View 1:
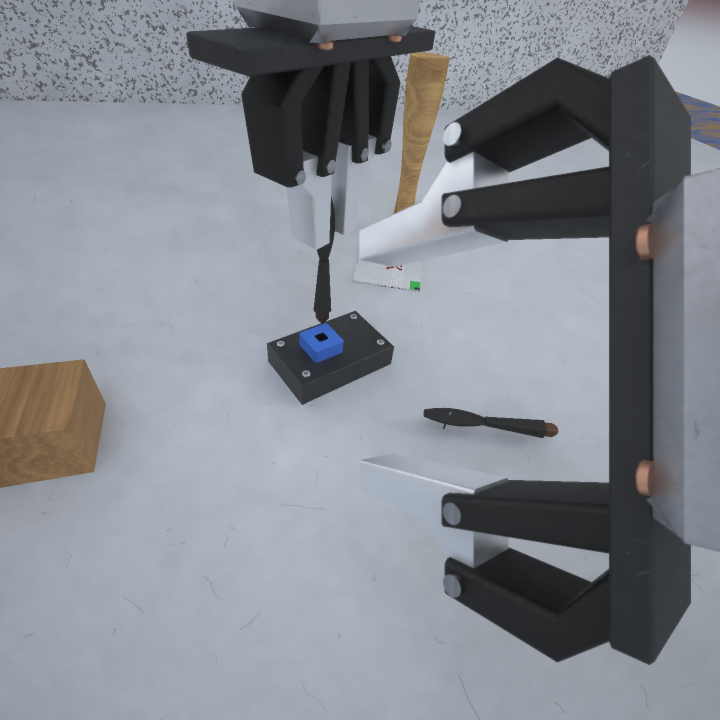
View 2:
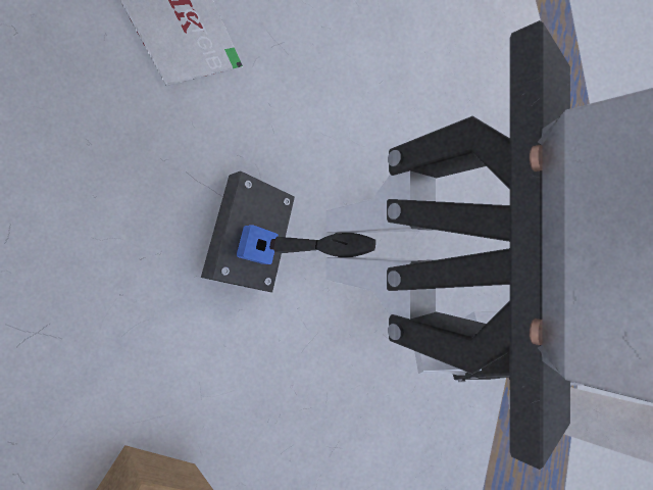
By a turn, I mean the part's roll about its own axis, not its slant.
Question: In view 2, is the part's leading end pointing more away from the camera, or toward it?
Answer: Away
